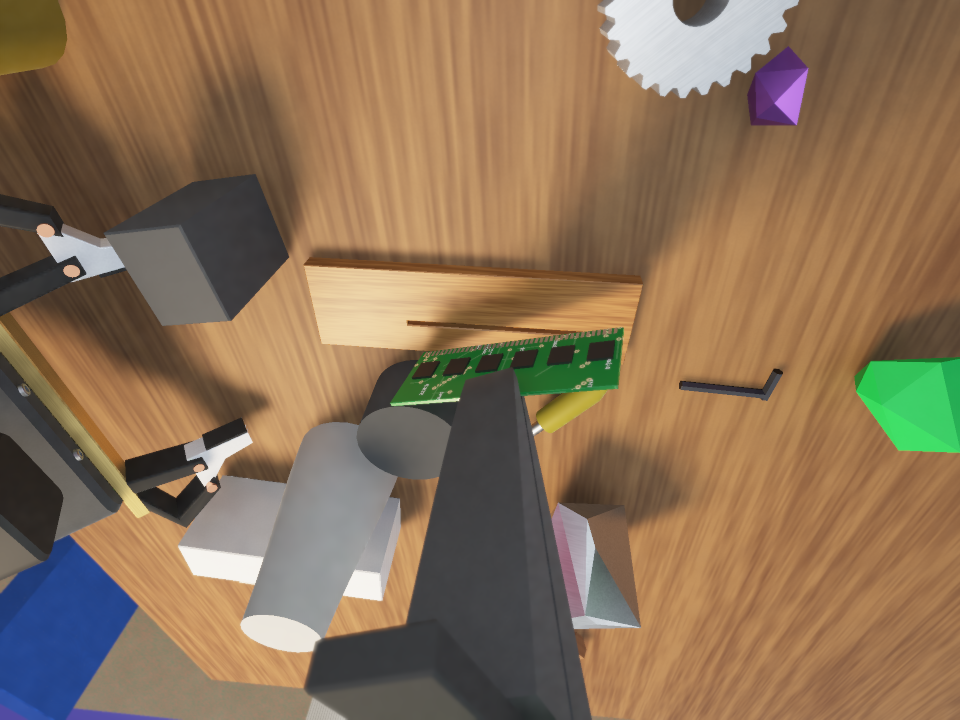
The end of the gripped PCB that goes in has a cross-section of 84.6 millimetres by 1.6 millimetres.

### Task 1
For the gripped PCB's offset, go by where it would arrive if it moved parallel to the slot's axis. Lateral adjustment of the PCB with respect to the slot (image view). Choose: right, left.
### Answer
Left
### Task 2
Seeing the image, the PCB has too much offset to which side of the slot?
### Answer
The right
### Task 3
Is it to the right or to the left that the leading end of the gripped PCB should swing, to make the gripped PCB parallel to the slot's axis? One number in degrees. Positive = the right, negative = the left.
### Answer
-11
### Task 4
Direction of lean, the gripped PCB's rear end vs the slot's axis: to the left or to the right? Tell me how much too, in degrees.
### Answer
Left, 11 degrees
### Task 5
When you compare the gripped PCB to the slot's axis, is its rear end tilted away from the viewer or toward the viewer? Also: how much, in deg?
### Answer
Toward, 1 degree
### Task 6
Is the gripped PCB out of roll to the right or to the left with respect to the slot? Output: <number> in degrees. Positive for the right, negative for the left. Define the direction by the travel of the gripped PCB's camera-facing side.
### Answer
-20
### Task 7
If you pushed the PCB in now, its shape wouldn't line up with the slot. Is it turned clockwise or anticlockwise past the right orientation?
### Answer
It's turned anticlockwise past it.
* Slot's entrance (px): (508, 329)
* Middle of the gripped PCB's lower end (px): (515, 342)
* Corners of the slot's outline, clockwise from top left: (411, 321), (609, 334), (608, 338), (411, 325)
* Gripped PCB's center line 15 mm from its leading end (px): (505, 364)
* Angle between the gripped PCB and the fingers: 17 degrees
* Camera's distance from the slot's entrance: 20.1 cm
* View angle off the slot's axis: 34 degrees
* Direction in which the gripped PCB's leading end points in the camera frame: [0.29, -0.57, 0.77]
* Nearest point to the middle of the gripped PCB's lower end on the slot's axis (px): (507, 341)
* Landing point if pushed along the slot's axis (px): (515, 330)
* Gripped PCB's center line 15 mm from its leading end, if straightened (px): (513, 365)
